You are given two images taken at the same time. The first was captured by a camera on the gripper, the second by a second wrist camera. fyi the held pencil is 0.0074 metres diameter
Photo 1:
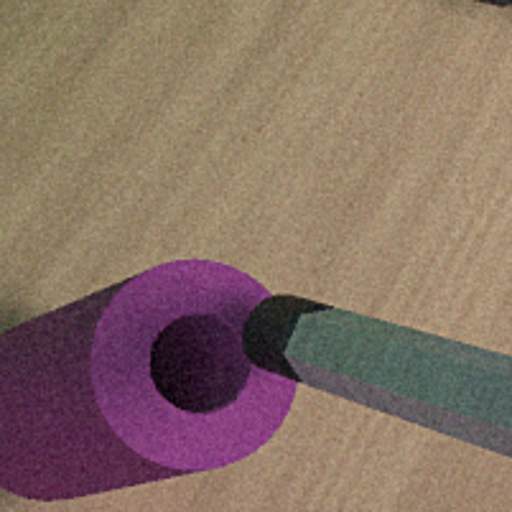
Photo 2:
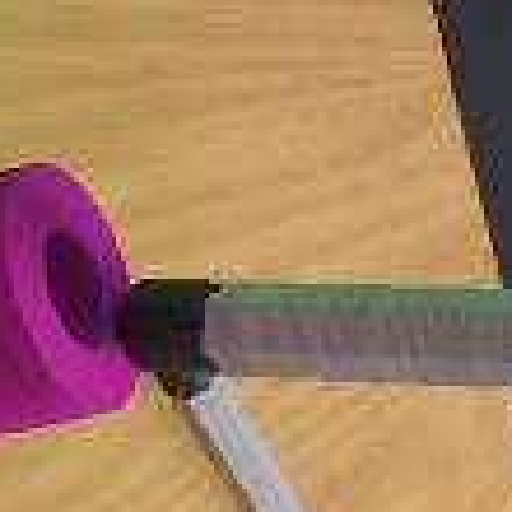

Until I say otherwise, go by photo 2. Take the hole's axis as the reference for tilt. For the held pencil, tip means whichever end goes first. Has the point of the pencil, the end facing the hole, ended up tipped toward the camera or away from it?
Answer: Away from it
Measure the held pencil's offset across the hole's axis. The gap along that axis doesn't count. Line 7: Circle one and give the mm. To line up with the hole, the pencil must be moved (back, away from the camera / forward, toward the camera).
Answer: Forward, toward the camera, 6.3 mm
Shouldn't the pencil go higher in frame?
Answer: Yes
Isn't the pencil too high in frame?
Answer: No
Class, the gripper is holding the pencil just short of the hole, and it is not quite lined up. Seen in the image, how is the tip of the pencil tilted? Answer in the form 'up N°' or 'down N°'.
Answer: up 12°
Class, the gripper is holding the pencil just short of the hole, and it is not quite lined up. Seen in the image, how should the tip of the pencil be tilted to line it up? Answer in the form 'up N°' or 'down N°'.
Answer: down 12°
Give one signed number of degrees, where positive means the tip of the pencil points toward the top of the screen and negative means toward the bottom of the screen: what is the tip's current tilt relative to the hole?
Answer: 12
